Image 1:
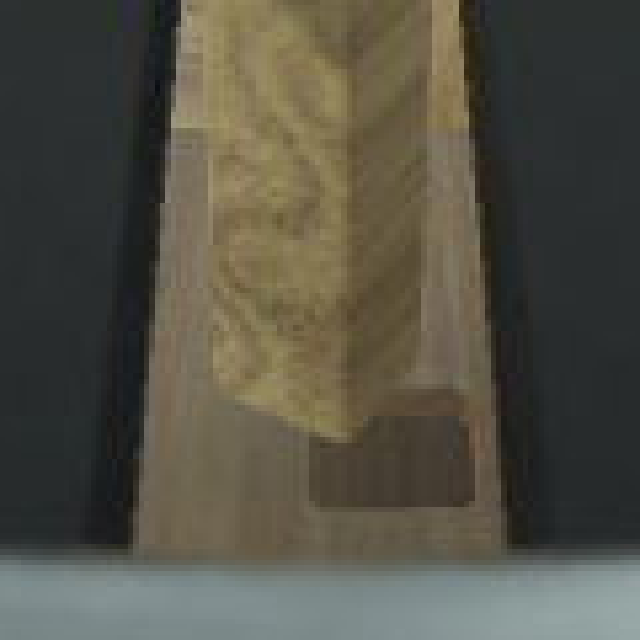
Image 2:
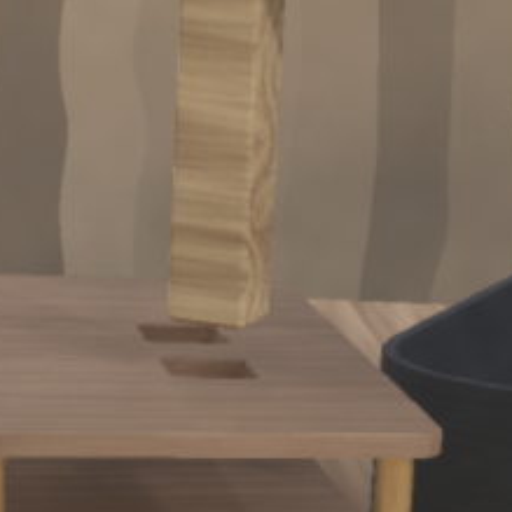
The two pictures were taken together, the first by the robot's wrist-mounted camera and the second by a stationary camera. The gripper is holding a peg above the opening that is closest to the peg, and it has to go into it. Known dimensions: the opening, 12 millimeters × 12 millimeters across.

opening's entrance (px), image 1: (391,446)
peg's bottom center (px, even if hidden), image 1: (318,377)
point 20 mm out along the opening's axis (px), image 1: (397,262)
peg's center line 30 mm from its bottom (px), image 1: (318,65)
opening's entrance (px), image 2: (208,367)
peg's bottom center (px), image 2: (218,319)
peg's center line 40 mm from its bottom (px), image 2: (232,19)
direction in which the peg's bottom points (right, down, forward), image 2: [-0.09, 0.95, 0.31]
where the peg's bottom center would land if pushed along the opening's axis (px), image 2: (215,376)
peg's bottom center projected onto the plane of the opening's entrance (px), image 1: (318,447)

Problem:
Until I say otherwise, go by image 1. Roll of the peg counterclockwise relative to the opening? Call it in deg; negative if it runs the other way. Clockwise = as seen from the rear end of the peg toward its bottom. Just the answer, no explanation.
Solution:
-31

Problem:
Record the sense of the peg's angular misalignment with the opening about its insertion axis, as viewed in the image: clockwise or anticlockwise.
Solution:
clockwise

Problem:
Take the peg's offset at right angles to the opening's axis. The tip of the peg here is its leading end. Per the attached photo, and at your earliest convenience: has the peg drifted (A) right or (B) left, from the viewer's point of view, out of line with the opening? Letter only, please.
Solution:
B

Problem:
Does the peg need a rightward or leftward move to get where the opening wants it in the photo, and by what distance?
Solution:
Rightward, 5.3 mm

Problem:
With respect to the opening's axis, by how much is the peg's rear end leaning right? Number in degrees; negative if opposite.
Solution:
0
